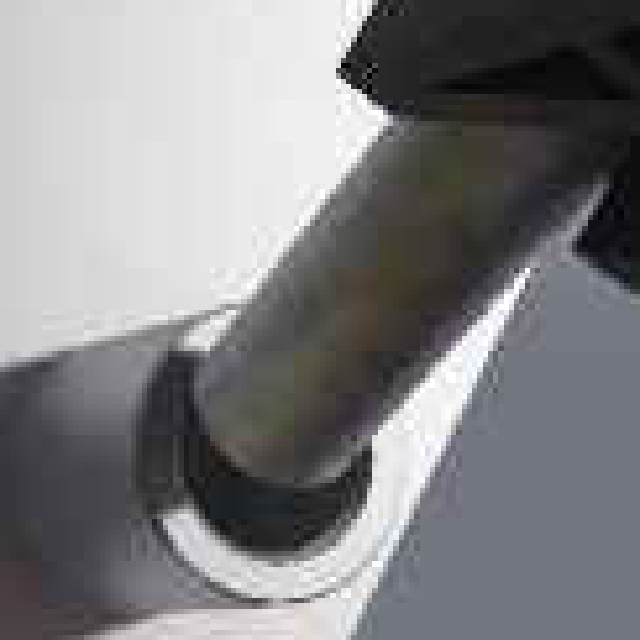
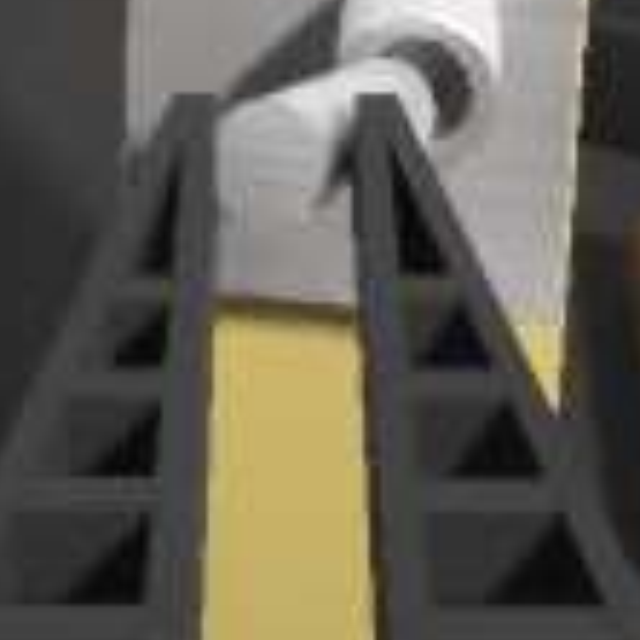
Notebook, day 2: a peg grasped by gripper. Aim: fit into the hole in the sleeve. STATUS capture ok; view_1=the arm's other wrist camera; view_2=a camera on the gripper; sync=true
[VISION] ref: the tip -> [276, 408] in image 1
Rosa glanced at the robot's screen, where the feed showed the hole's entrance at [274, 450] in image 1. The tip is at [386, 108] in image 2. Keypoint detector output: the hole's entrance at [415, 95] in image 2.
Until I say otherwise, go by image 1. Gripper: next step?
Swing the peg's rear end 23° down in the image and 4° closer to the camera, pivoting on its tip. Move the peg 3 mm down in the image and 2 mm farther from the camera. Then guide it straight in.
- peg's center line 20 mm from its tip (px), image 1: [420, 238]
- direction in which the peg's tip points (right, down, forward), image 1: [-0.32, 0.56, 0.76]
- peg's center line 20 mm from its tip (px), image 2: [340, 129]
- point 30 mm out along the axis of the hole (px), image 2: [408, 235]
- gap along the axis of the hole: 5 mm
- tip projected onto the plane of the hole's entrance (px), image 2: [388, 88]
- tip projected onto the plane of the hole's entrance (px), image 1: [239, 416]
